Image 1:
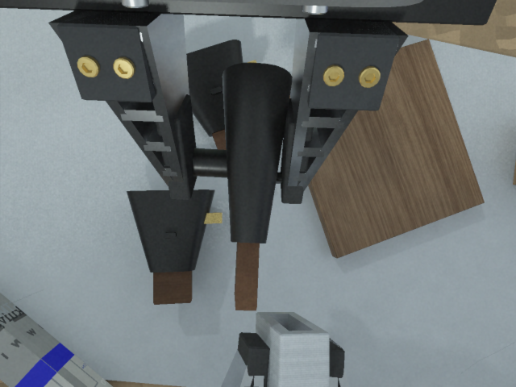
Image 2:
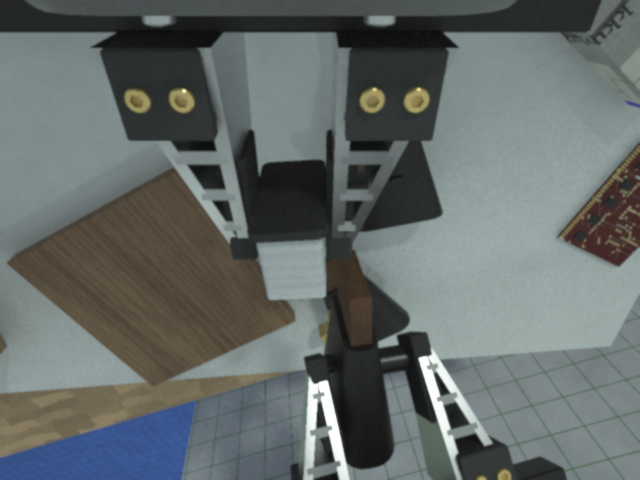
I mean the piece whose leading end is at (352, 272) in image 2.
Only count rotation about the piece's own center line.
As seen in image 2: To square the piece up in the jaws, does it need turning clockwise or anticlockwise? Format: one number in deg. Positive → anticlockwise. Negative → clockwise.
+5
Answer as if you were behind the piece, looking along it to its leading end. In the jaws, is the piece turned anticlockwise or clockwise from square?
Anticlockwise
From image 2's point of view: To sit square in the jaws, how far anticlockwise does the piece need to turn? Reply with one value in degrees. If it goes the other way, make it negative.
+5
